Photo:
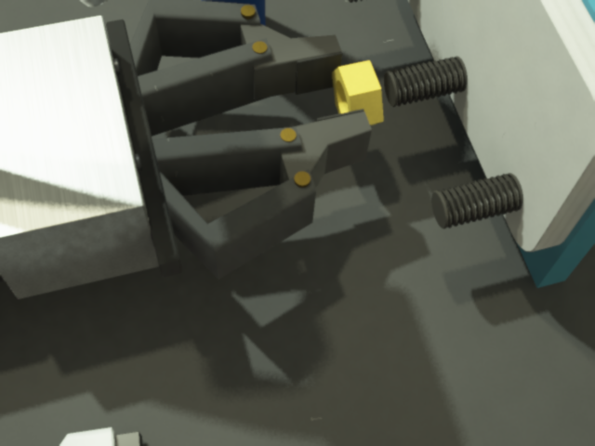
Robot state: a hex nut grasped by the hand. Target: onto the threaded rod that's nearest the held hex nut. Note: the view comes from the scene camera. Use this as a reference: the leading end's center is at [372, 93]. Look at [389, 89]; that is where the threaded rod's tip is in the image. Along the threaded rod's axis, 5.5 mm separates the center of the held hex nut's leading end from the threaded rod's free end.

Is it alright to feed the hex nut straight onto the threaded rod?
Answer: Yes. It's lined up and straight, so push it straight on.

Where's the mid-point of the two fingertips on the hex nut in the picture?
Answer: [350, 96]

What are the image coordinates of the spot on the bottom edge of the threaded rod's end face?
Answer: [393, 107]

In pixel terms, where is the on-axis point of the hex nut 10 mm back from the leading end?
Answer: [342, 99]

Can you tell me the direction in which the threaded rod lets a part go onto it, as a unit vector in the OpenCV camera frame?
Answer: [0.96, -0.23, 0.14]

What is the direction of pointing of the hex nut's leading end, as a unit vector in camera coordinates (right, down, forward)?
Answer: [0.96, -0.24, 0.14]

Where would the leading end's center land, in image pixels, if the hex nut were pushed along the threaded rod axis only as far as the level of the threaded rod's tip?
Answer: [389, 89]
